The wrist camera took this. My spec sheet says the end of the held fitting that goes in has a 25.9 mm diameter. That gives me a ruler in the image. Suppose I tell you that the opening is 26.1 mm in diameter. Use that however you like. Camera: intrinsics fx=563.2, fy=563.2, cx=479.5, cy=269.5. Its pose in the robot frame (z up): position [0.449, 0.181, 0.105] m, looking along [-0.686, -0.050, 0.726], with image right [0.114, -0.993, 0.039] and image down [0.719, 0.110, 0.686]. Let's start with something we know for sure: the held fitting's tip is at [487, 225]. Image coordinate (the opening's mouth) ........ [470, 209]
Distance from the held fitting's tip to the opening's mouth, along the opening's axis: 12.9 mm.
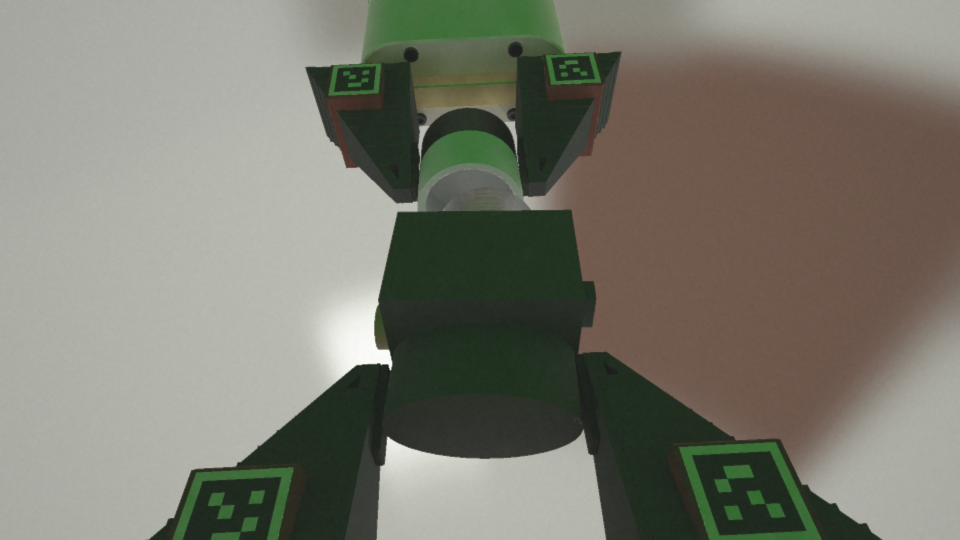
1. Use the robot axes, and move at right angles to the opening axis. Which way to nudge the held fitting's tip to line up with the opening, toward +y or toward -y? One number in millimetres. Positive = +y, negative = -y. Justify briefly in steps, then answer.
Move to the right ≈ -4.2 mm, along [0.07, -1.00, 0.00]
Move away from the viewer ≈ 3.8 mm, along [0.07, 0.00, 1.00]
y: -4.2 × -1.0 + 3.8 × 0.0 = 4.2 mm
So: 4.2
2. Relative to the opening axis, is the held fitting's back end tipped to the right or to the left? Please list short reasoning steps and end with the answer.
Leading end at [487, 225]
50 mm back along its center line: [483, 379]
If it were straight, that would be at [498, 380]
The difference has a component of 15.8 px to the left
At about 4.97 px/mm, that's 15.8 / 4.97 = 3.2 mm
Its back end leans asin(3.2 / 50) = 4° that way, so its leading end points to the right
So: Left
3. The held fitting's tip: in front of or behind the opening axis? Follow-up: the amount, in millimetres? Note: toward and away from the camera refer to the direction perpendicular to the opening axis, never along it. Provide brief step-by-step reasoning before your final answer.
Leading end at [487, 225], opening at [470, 209]
Gap along the axis ≈ 12.9 mm
Pushed straight in, it lands at [484, 197]
Its miss has a component of 10.9 px toward the viewer
Scale that way ≈ 2.85 px/mm
Offset = 10.9 / 2.85 = 3.8 mm
So: 3.8 mm in front
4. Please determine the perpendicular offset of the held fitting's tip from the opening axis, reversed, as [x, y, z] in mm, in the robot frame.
[-0.1, 4.2, 3.8]
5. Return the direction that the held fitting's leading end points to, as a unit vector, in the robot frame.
[-0.99, -0.14, 0.07]
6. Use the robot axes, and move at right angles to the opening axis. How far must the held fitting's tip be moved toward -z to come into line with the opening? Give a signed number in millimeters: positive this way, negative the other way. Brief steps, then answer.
Move to the right ≈ -4.2 mm, along [0.07, -1.00, 0.00]
Move away from the viewer ≈ 3.8 mm, along [0.07, 0.00, 1.00]
z: -4.2 × 0.0 + 3.8 × 1.0 = 3.8 mm
So: -3.8
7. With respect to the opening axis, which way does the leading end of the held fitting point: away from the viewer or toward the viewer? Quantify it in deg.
0 degrees
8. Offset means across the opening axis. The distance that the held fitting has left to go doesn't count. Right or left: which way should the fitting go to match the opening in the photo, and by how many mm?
Left, 4.2 mm
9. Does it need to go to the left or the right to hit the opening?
left
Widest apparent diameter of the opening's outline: 90 px
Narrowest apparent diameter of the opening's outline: 73 px
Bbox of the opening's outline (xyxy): [425, 170, 515, 243]
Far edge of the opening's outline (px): [473, 243]
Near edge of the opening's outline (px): [468, 170]
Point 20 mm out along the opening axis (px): [472, 254]
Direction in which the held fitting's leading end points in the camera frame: [0.03, -0.68, 0.74]
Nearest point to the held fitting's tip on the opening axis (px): [472, 237]
